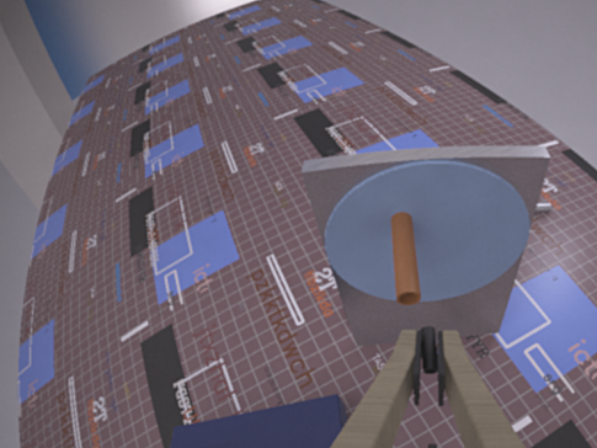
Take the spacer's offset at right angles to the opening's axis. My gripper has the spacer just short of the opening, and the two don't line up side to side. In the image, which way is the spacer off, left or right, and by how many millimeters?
Right, 6.5 mm
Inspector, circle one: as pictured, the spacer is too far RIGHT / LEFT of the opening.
Right
